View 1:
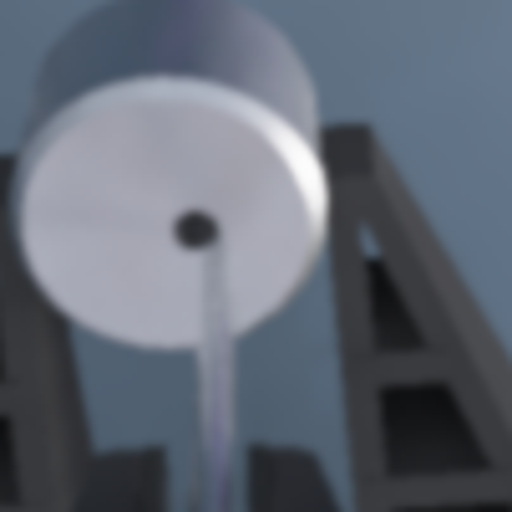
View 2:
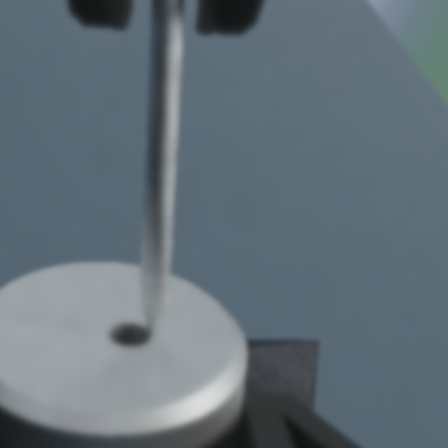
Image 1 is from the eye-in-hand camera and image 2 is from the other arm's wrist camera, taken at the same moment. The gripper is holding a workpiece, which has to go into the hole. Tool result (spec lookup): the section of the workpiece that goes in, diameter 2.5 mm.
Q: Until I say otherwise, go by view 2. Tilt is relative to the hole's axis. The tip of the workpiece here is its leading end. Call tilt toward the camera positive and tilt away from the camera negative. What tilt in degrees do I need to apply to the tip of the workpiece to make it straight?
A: -4°
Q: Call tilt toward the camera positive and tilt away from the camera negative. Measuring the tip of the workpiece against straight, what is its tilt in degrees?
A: +4°
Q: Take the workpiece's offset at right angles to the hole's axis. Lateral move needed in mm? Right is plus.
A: -2.0 mm
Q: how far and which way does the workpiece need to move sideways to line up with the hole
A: 2.0 mm left
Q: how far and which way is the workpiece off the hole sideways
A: 2.0 mm right
